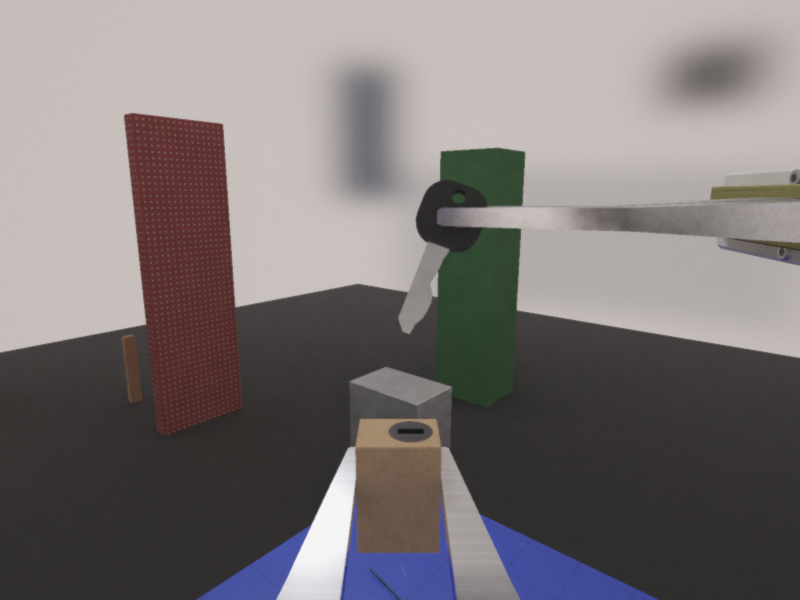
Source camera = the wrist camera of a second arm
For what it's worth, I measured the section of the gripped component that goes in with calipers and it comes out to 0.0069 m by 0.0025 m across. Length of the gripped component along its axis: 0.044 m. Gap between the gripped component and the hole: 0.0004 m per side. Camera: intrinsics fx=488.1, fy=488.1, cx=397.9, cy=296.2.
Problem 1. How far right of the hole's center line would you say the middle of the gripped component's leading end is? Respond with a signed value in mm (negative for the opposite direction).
-1.4
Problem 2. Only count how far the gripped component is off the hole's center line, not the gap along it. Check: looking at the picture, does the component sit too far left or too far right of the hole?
Too far left
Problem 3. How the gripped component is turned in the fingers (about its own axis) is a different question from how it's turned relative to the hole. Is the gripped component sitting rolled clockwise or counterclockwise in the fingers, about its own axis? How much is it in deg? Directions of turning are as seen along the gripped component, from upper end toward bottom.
3.1° clockwise
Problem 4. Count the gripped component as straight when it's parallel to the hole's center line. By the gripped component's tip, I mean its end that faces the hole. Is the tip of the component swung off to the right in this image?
No.
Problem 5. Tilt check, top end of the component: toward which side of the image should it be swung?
Left
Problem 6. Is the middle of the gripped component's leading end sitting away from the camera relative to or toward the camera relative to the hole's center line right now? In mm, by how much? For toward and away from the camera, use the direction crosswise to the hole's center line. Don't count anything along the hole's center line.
0.1 mm toward
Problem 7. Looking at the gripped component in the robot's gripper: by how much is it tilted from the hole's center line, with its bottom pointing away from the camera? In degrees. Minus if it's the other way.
-16.4
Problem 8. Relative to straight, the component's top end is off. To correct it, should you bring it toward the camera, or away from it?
toward
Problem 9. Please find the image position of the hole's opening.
(410, 431)
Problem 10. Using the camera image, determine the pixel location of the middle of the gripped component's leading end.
(406, 332)
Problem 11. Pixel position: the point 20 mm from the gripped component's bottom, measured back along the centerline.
(432, 266)
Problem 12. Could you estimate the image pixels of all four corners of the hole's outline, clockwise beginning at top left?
(397, 428), (423, 428), (424, 434), (397, 434)
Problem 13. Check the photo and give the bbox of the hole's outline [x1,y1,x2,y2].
[397, 428, 424, 434]
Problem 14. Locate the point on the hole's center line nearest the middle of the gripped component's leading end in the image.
(411, 332)
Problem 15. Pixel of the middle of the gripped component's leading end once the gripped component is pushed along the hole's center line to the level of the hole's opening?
(405, 431)
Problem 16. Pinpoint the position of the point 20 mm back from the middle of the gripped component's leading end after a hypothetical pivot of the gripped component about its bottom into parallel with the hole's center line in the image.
(406, 261)
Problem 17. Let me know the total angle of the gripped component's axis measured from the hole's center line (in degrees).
26.4
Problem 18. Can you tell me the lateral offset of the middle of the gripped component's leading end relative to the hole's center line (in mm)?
1.4
